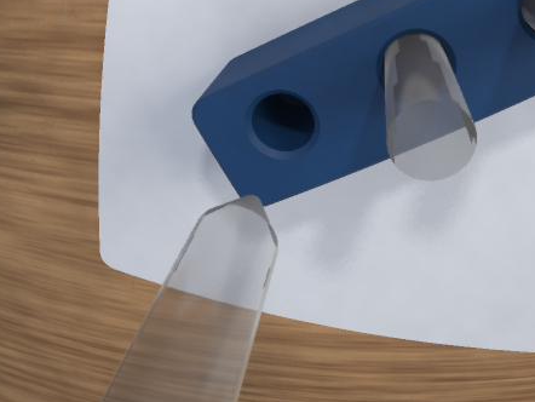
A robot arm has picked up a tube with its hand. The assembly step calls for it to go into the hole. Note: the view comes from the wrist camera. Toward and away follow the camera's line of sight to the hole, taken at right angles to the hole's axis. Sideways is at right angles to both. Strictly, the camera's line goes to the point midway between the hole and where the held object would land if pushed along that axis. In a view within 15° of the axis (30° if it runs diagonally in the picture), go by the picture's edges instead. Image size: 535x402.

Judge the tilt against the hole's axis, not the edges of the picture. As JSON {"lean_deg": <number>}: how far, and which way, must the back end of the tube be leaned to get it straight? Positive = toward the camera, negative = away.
{"lean_deg": -2}

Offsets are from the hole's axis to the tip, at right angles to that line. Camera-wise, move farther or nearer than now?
Nearer

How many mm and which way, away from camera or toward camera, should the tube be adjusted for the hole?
3.2 mm toward the camera.

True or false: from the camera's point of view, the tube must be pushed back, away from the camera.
False
